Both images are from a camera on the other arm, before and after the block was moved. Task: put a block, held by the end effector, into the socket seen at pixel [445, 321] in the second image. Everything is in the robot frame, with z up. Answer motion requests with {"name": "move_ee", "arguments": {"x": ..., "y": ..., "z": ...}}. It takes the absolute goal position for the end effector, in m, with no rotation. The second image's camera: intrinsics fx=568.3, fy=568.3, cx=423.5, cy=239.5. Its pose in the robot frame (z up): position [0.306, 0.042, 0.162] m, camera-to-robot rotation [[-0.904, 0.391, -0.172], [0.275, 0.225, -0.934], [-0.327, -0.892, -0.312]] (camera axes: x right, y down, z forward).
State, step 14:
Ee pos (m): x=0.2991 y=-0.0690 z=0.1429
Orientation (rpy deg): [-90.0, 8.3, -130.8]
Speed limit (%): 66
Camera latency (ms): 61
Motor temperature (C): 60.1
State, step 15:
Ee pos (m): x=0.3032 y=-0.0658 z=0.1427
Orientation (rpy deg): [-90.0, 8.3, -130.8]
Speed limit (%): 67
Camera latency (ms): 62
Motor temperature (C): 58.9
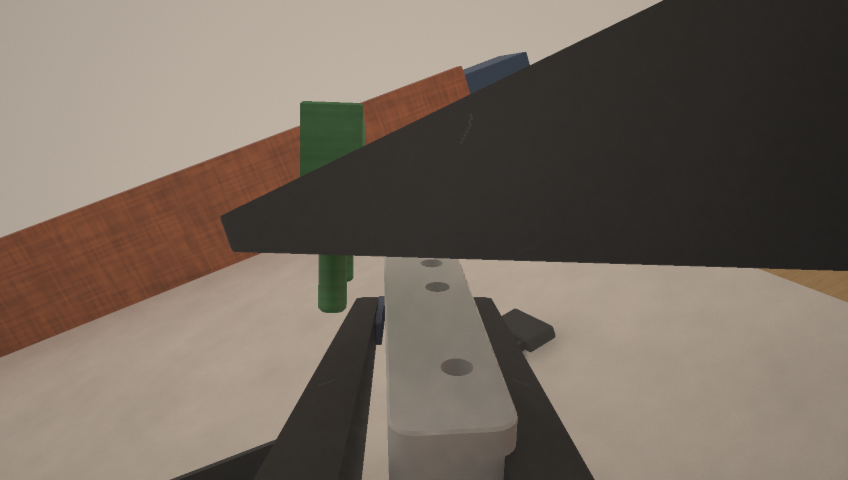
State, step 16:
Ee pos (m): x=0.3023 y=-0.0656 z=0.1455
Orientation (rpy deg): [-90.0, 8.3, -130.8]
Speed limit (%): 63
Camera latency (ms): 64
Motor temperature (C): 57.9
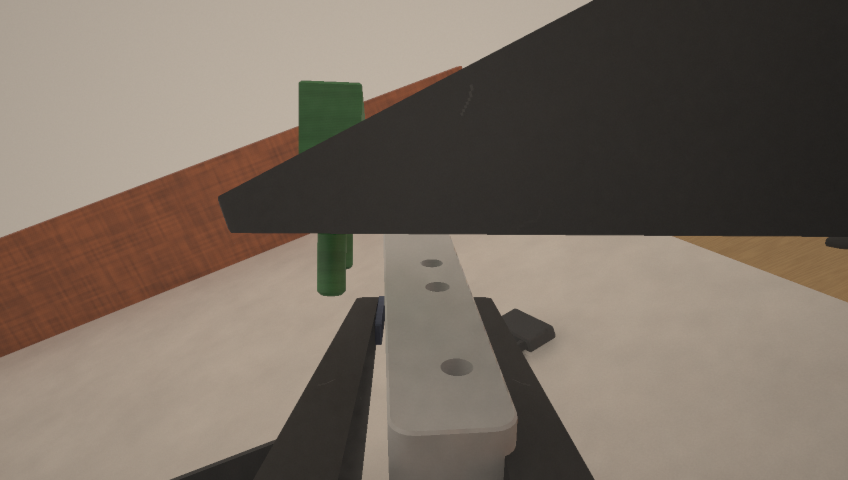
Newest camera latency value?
64 ms

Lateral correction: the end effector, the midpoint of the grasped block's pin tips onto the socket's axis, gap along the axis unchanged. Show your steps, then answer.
Now at x=0.3023 y=-0.0656 z=0.1455
Move by x=-0.0181 y=0.0084 z=-0.0067
x: 0.3023 - 0.0181 = 0.2842
y: -0.0656 + 0.0084 = -0.0572
z: 0.1455 - 0.0067 = 0.1388
Answer: {"name": "move_ee", "arguments": {"x": 0.2842, "y": -0.0572, "z": 0.1388}}
